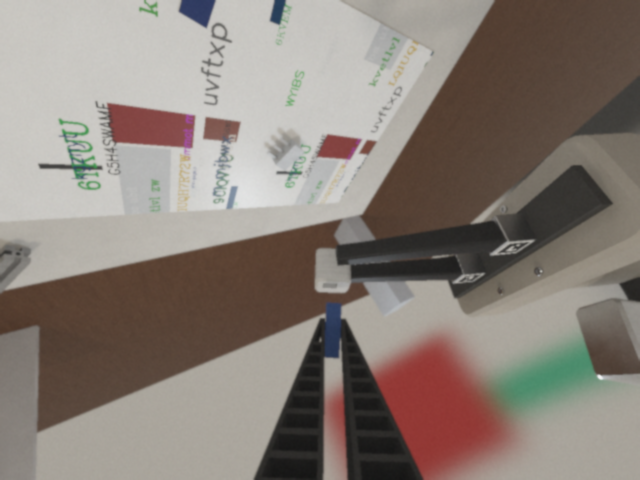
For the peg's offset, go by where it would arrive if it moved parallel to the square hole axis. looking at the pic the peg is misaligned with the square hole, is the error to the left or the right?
to the right
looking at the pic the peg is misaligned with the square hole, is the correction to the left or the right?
to the left
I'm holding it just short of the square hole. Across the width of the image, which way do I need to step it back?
To the left.
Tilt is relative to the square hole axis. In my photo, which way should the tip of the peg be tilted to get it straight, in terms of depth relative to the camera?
Away from the camera
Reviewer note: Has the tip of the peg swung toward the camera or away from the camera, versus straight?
The tip has swung 13° toward the camera.
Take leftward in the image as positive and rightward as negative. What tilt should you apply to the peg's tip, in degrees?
3°
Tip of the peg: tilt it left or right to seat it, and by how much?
Left by 3°
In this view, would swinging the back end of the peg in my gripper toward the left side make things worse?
Yes
